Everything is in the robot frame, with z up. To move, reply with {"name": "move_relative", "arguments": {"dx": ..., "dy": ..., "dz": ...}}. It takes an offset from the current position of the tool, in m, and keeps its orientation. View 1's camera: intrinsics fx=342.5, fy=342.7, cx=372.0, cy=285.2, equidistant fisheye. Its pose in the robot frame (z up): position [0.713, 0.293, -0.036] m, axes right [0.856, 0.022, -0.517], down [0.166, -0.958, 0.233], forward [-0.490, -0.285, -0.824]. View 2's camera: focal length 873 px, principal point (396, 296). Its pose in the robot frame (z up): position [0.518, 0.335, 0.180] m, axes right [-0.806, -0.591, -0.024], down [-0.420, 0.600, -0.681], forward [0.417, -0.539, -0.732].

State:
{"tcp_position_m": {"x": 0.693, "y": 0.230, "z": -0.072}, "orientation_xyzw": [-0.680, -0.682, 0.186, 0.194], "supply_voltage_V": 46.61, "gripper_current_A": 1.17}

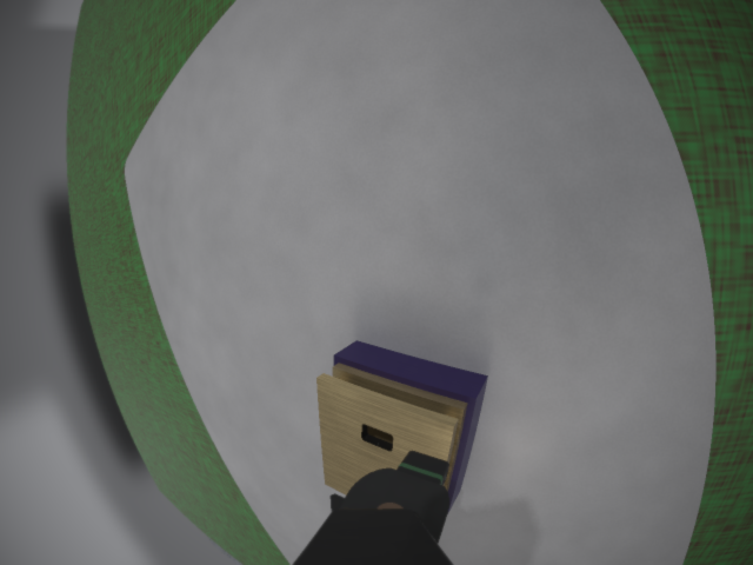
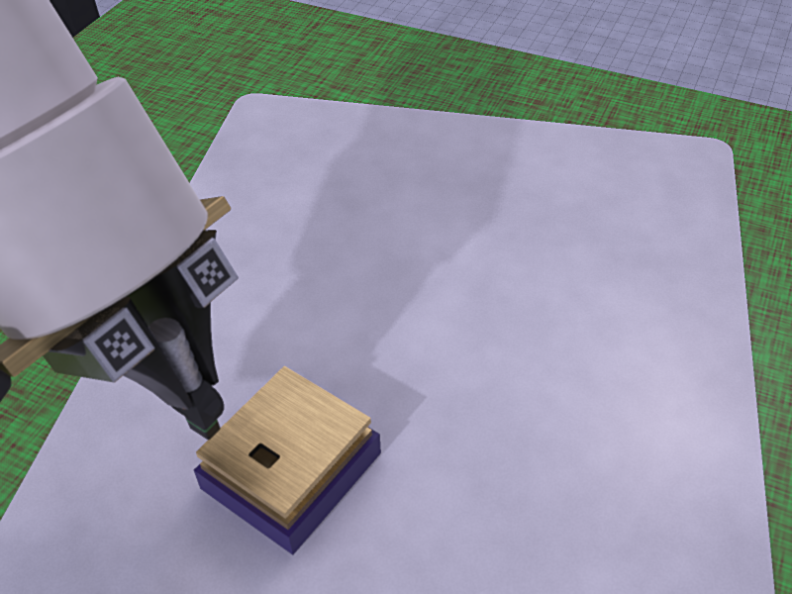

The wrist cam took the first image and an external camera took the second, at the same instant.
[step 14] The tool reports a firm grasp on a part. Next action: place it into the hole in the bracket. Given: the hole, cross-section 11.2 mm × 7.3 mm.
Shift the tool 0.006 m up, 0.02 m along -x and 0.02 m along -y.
{"name": "move_relative", "arguments": {"dx": -0.020, "dy": -0.020, "dz": 0.006}}
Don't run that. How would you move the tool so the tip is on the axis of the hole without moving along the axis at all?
{"name": "move_relative", "arguments": {"dx": -0.021, "dy": -0.008, "dz": 0.000}}
